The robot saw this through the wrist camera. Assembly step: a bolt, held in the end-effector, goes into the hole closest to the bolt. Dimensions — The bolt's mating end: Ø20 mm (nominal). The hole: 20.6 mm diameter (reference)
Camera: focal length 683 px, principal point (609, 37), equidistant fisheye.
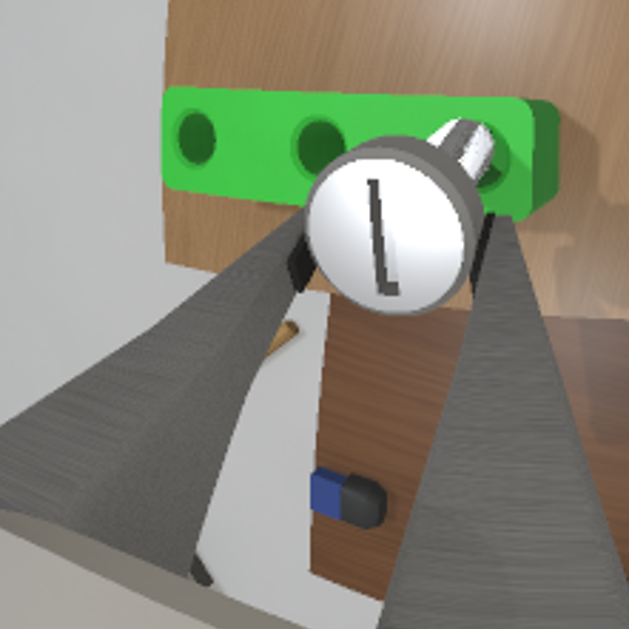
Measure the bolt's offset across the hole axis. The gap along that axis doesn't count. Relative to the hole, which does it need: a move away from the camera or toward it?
toward
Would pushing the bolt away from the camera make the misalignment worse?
Yes
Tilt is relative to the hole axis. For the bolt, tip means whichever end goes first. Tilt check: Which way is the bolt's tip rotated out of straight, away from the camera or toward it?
The tip is rotated 4° away from the camera.
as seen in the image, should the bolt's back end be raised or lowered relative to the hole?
it should be raised.
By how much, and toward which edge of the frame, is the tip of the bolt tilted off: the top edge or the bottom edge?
11° toward the top edge
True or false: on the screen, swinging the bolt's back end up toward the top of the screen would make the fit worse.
False
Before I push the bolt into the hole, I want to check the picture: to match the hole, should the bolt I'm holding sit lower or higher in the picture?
lower
